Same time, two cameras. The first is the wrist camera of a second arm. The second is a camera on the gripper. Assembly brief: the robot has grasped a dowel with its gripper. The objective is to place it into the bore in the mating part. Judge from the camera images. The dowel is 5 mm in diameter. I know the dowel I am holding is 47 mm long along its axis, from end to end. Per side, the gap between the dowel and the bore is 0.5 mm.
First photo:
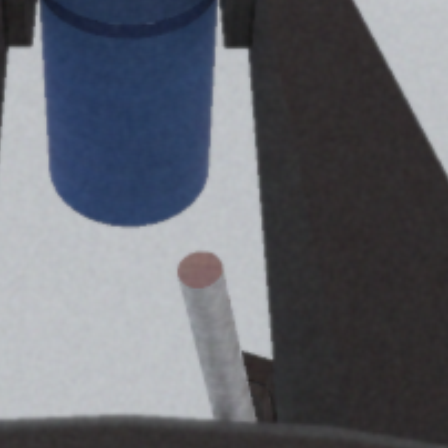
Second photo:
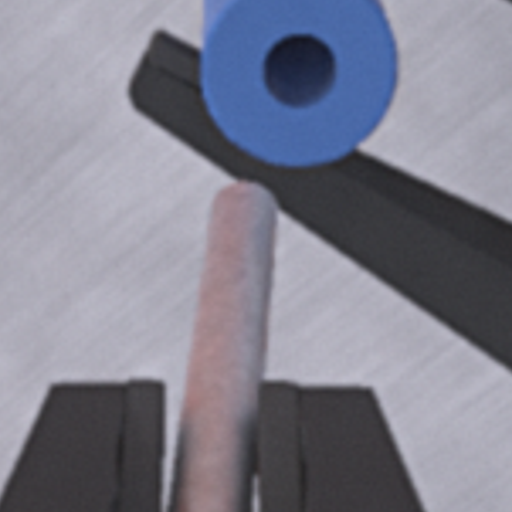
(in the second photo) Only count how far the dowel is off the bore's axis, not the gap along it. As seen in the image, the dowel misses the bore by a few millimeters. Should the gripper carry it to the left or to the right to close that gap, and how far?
To the right, 4.6 mm
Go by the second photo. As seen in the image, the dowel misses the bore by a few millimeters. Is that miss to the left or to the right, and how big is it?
To the left, 4.6 mm
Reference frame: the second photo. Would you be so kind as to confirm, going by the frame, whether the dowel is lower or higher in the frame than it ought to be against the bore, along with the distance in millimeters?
Lower, 6.3 mm
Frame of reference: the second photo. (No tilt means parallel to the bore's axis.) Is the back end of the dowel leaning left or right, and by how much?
Left, 3°
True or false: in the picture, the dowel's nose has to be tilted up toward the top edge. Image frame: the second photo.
False
